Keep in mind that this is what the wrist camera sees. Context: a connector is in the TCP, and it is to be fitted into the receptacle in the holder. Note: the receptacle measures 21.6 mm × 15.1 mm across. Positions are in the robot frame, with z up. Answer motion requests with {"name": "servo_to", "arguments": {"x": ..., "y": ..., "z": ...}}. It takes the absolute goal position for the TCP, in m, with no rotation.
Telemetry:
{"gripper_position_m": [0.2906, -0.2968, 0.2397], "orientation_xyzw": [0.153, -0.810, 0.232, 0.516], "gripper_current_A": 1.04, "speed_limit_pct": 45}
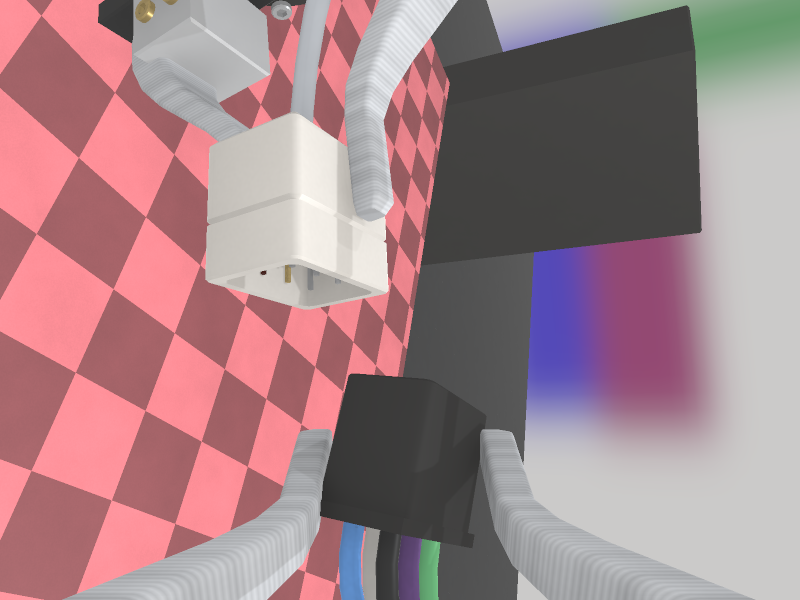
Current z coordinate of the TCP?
0.2397
